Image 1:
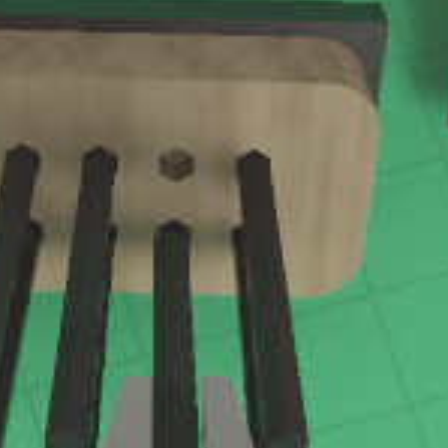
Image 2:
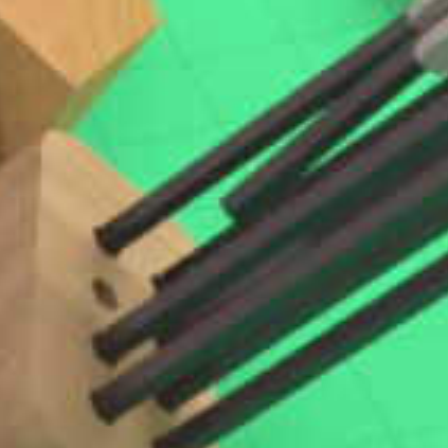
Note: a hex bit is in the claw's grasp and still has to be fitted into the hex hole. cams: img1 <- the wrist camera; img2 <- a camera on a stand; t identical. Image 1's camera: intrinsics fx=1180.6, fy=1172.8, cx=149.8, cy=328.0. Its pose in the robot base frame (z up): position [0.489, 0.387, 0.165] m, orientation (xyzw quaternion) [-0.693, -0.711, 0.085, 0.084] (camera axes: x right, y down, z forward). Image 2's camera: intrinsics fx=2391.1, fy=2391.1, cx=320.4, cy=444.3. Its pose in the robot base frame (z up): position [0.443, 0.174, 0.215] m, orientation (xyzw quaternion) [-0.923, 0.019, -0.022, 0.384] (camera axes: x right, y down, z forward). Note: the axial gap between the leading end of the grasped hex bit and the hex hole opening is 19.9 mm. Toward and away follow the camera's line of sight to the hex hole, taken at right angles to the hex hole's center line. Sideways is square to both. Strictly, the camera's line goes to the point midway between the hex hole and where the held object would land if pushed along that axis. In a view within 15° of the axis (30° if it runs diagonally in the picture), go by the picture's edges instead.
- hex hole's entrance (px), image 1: (176, 165)
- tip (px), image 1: (170, 246)
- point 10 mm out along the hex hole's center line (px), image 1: (176, 203)
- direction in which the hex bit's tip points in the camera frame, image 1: [0.00, -0.50, 0.86]
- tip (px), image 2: (231, 211)
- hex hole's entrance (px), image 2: (105, 294)
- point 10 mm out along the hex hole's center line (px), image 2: (167, 251)
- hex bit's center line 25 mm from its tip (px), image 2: (388, 80)
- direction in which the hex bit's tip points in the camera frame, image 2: [-0.71, 0.53, 0.46]
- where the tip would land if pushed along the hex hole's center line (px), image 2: (104, 298)
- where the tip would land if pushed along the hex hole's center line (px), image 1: (170, 164)

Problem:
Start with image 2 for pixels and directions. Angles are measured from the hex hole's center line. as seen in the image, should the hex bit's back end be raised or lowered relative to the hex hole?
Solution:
it should be lowered.

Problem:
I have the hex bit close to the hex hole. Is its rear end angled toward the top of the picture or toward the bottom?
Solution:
Top

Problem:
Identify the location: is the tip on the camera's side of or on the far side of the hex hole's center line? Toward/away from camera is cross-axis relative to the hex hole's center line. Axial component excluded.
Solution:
camera's side

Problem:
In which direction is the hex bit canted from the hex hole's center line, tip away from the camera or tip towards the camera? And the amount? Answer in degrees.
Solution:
away, 1.9 degrees

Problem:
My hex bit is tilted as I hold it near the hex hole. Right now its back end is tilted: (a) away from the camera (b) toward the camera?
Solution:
b

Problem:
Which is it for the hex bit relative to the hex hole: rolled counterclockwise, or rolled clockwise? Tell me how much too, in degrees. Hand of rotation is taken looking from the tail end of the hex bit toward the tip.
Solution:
counterclockwise, 2.1 degrees

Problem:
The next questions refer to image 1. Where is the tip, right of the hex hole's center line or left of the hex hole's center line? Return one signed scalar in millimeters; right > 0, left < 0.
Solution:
-0.7

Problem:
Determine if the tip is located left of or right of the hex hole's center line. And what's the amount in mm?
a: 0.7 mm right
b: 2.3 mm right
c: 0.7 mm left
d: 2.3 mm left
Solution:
c
